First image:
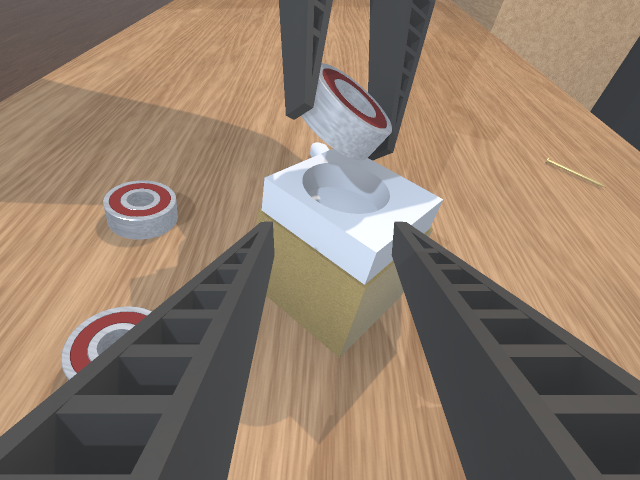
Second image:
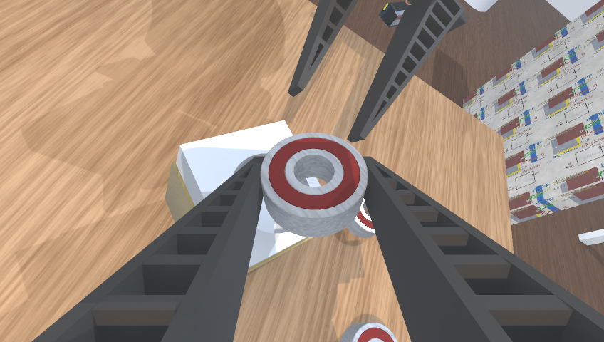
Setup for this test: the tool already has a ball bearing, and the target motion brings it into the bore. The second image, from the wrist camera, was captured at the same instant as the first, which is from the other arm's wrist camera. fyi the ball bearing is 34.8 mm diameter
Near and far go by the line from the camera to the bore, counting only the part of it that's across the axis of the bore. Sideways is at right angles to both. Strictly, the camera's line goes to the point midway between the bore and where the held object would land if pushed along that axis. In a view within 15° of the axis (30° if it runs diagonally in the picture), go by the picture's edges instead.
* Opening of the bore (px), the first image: [346, 186]
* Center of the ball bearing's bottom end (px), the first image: [333, 125]
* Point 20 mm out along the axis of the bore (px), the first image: [358, 140]
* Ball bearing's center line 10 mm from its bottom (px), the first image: [350, 104]
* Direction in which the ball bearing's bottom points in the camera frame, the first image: [-0.60, 0.58, 0.55]
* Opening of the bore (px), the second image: [273, 191]
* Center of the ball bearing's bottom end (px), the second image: [313, 192]
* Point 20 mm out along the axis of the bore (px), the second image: [292, 170]
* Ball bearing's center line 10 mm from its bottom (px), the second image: [313, 175]
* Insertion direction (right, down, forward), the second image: [-0.42, 0.42, 0.80]
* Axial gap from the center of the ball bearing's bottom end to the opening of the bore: 22 mm
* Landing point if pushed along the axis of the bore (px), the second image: [288, 211]
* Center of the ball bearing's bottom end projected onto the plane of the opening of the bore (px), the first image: [323, 175]
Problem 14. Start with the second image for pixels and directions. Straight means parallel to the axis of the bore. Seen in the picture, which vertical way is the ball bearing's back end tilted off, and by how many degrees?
Up, 25.3°
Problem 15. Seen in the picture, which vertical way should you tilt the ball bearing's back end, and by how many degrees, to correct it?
Down, 25.3°
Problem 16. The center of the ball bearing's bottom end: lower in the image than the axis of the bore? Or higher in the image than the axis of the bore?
Lower
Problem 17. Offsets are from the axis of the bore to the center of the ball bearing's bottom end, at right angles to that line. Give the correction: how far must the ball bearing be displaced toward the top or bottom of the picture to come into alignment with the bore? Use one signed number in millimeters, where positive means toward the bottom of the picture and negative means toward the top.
-11 mm
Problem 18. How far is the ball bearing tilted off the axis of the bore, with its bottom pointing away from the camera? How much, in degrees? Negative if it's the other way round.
+9.4
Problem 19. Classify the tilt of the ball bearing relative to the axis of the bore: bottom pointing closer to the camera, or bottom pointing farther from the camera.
Farther
